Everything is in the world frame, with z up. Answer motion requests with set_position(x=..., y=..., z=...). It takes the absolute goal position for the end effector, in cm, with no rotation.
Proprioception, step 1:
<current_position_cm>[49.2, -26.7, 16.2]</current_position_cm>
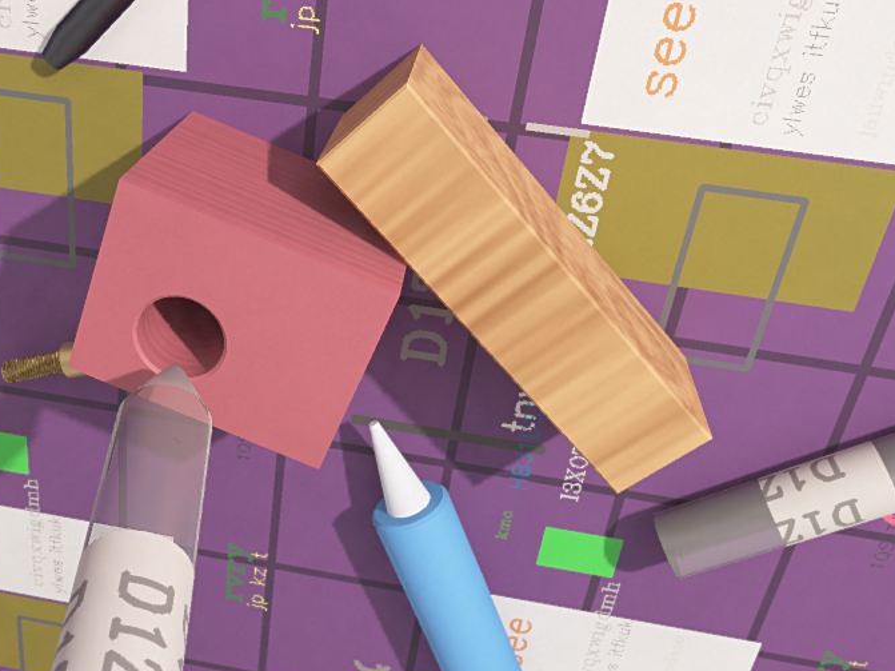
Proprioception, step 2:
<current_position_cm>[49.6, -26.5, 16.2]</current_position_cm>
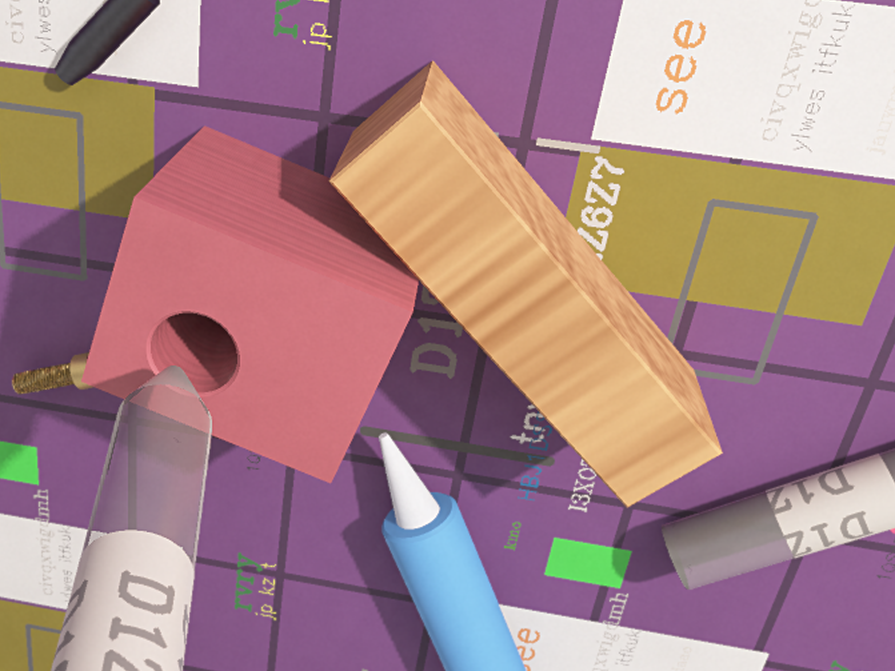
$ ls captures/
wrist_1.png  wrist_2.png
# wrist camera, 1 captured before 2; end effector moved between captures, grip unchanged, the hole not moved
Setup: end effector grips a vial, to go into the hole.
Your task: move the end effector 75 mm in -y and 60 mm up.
set_position(x=49.6, y=-34.0, z=22.2)
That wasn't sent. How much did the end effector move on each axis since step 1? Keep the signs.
[0.4, 0.2, 0.0]
